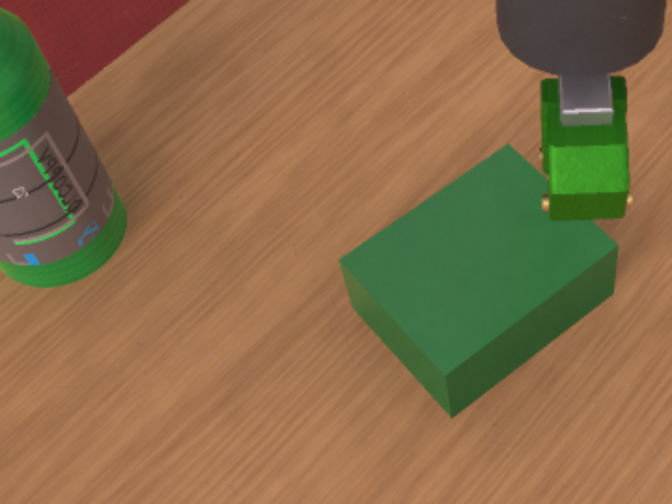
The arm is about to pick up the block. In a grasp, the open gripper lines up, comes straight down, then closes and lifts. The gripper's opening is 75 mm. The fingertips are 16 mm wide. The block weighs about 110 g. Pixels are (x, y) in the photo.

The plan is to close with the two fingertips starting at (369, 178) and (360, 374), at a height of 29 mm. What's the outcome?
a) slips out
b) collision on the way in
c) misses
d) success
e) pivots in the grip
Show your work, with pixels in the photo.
Way in: clear.
The fingers overlap it by 2 mm from their tips.
They meet a corner or a slope.
That's too steep for friction to hold.
Answer: a
